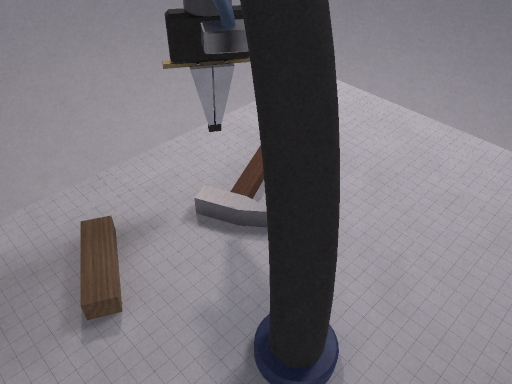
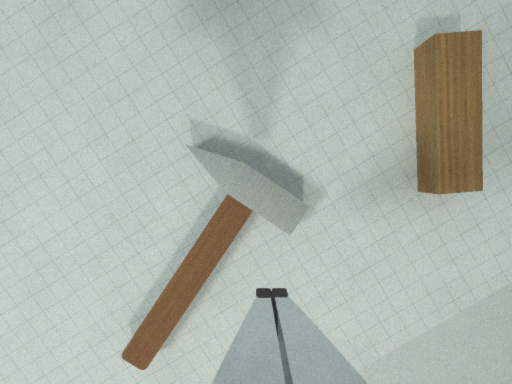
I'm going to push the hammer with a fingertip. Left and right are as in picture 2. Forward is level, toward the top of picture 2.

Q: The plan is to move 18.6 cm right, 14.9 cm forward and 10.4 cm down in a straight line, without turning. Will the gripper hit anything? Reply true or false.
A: true
